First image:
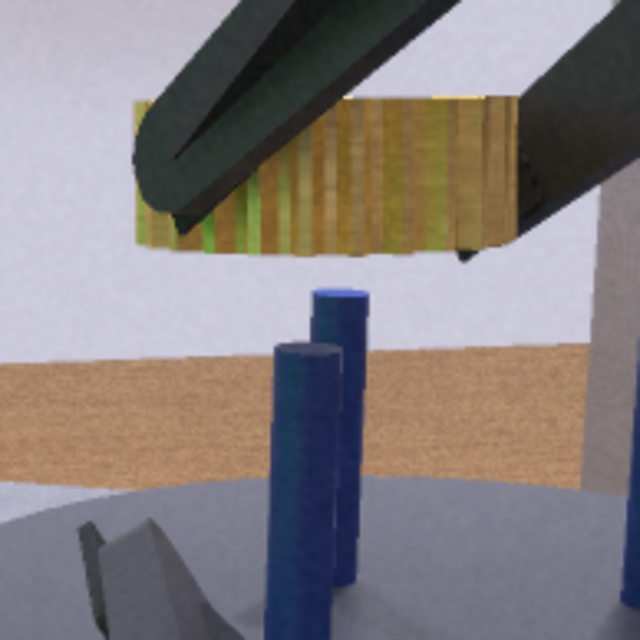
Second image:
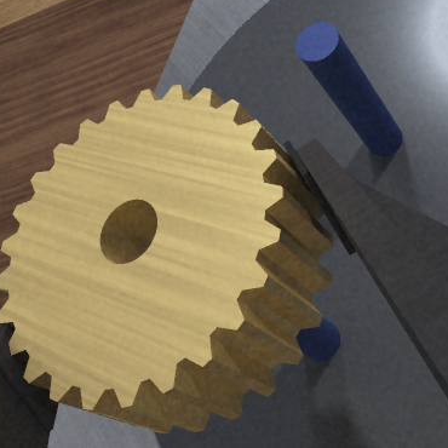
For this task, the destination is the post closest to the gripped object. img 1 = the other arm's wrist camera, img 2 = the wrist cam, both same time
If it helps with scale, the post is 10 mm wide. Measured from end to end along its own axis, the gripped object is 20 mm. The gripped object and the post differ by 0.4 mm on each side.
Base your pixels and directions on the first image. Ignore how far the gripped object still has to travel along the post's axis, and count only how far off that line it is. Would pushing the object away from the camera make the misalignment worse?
No

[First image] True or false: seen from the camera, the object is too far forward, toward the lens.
True

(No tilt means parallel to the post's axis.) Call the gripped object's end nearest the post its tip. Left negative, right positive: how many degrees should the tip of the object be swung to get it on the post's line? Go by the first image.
-2°

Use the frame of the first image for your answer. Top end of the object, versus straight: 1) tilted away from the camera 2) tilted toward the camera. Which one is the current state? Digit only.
1

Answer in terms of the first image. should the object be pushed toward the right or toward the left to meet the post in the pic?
toward the left

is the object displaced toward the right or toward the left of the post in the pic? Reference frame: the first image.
toward the right
